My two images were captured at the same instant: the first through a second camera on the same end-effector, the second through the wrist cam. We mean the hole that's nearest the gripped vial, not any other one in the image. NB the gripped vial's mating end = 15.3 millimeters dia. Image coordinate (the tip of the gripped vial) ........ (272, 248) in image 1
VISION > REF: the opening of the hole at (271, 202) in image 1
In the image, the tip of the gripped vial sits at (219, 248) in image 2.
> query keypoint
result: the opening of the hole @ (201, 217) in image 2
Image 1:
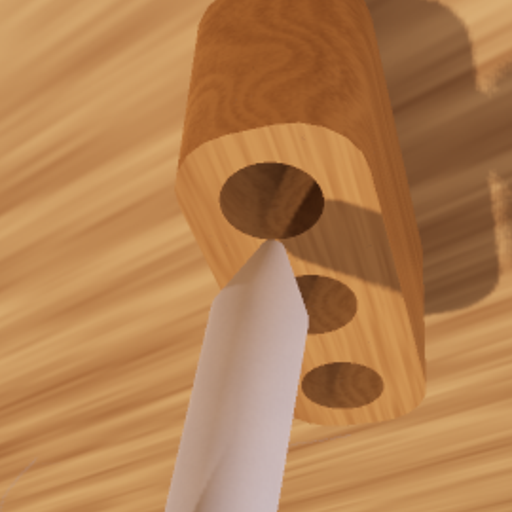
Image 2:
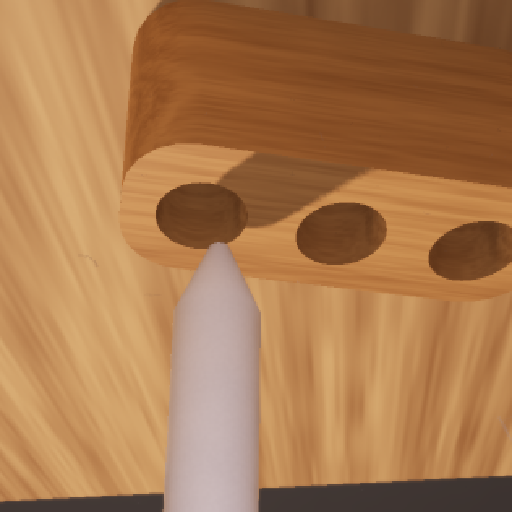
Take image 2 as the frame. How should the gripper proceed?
Swing the gripped vial's back end 6 deg nearer to the camera, pivoting on its leading end. Shift the gripped vial 3.3 mm to the left and 0.8 mm nearer to the camera. Then slide it straight in.
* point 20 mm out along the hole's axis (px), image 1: (263, 299)
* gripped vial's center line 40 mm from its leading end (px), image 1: (230, 463)
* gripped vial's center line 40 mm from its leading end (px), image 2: (212, 456)
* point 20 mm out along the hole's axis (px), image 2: (199, 306)
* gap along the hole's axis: 6.6 mm
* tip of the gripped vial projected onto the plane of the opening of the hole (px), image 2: (219, 220)
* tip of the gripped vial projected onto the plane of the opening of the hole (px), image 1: (275, 218)
